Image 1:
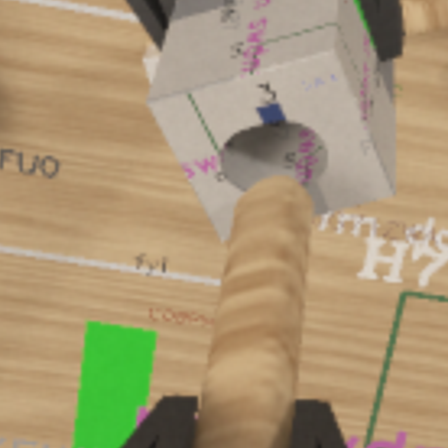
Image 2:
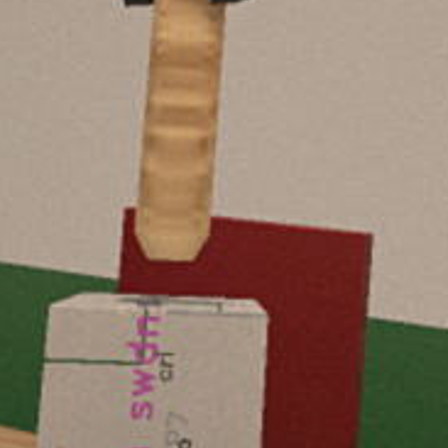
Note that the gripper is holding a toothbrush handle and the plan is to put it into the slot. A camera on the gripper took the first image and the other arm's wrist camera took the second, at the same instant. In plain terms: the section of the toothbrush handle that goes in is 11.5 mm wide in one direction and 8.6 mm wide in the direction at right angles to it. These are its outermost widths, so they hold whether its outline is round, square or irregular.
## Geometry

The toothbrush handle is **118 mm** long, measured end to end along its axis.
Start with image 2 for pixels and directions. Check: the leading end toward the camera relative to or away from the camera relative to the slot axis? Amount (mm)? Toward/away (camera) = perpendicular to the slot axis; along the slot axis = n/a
away, 1 mm
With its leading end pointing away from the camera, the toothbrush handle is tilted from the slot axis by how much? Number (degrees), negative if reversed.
0
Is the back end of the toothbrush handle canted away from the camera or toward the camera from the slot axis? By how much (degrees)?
0°
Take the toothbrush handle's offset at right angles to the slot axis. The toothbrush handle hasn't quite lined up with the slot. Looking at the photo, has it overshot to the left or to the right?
It has overshot to the left.
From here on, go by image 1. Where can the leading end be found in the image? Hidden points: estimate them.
(276, 189)
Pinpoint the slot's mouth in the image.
(273, 158)
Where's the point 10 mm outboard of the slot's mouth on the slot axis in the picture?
(267, 204)
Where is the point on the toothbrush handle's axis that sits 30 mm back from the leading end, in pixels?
(254, 352)
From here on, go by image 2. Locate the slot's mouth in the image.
(171, 301)
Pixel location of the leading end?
(170, 259)
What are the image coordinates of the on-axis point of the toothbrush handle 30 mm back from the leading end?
(184, 72)
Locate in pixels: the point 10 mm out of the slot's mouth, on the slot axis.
(176, 236)
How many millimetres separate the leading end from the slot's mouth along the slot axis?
6 mm
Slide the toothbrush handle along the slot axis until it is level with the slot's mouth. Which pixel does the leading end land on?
(167, 301)
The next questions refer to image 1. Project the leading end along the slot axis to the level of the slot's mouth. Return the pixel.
(280, 161)
